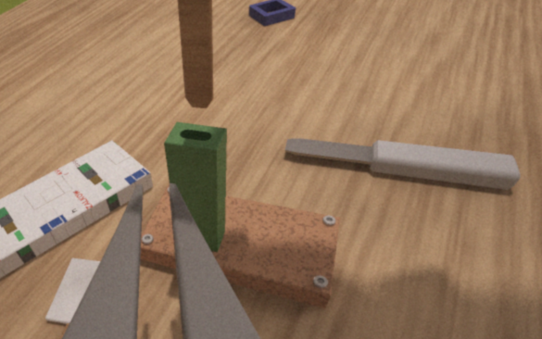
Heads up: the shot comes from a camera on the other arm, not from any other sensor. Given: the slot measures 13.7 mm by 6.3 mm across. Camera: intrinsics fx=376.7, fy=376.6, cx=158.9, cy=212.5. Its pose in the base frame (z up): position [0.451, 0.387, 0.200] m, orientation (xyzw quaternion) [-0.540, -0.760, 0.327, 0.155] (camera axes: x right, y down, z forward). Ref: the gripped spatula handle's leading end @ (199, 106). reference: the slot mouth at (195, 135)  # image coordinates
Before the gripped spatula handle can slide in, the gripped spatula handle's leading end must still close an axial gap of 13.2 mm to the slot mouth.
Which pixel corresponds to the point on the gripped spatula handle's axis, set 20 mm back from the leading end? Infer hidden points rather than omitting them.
(197, 57)
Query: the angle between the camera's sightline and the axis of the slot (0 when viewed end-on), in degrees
53
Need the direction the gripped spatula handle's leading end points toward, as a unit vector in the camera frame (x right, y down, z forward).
[0.12, 0.66, 0.74]
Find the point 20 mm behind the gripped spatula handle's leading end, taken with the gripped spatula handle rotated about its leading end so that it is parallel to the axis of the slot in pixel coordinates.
(197, 57)
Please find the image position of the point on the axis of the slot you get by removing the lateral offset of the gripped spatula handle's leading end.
(193, 107)
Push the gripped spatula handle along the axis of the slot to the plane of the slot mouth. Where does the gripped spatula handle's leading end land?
(200, 133)
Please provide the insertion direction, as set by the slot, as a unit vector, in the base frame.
[0.00, 0.00, -1.00]
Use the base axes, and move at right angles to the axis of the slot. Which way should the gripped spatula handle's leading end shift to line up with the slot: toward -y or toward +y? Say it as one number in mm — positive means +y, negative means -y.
-2
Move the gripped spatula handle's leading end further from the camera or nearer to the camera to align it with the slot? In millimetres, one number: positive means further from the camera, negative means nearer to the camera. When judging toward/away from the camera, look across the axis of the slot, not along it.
-1
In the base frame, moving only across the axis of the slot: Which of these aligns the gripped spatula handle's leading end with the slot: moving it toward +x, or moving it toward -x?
+x
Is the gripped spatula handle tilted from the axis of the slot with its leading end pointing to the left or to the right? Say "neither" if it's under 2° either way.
neither
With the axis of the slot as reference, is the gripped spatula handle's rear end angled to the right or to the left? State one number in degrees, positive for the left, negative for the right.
0
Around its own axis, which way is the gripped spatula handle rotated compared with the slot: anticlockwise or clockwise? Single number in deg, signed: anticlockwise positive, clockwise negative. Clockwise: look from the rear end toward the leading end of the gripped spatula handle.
1
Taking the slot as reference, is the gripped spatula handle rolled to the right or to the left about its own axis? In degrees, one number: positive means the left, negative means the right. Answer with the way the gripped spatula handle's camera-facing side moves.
-1
